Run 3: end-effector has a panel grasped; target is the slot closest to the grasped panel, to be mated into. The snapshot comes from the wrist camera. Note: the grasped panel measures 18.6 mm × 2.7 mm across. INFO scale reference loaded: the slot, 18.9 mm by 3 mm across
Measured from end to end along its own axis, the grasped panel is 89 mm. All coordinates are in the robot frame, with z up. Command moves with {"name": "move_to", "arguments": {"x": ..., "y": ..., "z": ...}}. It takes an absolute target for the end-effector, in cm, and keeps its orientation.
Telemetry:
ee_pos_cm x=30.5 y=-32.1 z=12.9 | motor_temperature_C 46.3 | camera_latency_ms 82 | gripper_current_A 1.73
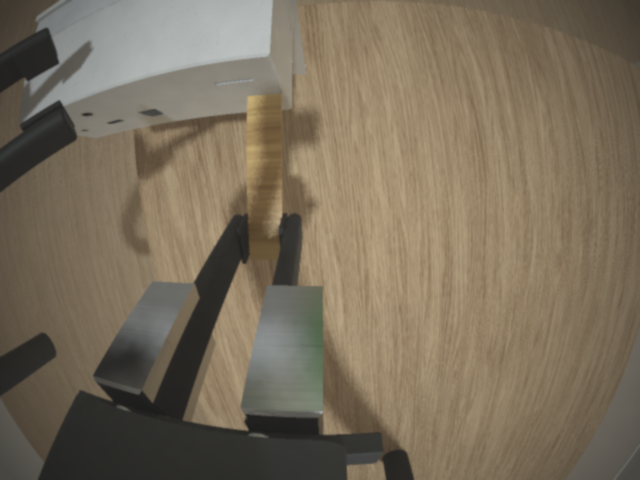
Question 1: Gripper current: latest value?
1.73 A
